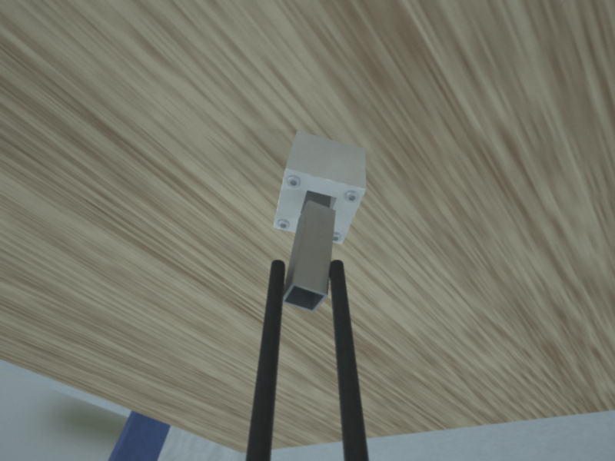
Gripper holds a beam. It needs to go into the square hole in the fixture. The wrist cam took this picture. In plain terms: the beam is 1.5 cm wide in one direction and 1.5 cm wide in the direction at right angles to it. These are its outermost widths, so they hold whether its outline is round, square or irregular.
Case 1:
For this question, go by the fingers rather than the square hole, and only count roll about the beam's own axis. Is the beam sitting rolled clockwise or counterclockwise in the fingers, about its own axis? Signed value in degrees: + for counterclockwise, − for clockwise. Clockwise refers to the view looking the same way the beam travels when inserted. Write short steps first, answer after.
Across its tip, its midline runs from (302, 210) to (330, 220)
Square in the fingers, that would run from (302, 214) to (331, 216)
So it's rolled about 21° clockwise
=> -21
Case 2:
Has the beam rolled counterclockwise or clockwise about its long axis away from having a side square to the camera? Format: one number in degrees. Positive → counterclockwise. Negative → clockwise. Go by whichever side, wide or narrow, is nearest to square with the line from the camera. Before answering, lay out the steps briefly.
Across its tip, its midline runs from (302, 210) to (330, 220)
Square to the camera, that would run from (302, 213) to (331, 217)
So it's rolled about 16° clockwise
=> -16
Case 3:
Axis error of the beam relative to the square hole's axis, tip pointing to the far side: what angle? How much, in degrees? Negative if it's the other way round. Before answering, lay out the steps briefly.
If it were straight, the beam would be seen about 40° from end-on
It's seen about 42° from end-on
Its tail end leans 42 - 40 = 2° to the far side, so its tip points to the near side
=> -2
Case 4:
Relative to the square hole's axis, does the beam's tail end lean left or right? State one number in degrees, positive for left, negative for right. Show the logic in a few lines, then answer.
Tip at (316, 215)
30 mm back along its center line: (309, 260)
If it were straight, that would be at (310, 259)
The difference has a component of 0.4 px left
At about 2.28 px/mm, that's 0.4 / 2.28 = 0.2 mm
Its tail end leans asin(0.2 / 30) = 0° that way
=> 0
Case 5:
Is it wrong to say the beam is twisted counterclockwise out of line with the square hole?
Yes
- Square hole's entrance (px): (318, 205)
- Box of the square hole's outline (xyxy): [300, 190, 336, 220]
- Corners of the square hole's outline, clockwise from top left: (307, 190), (336, 197), (328, 220), (300, 213)
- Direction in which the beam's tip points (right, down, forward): [0.12, -0.70, 0.70]
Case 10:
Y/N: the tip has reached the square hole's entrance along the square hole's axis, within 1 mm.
No
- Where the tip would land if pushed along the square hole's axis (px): (318, 205)
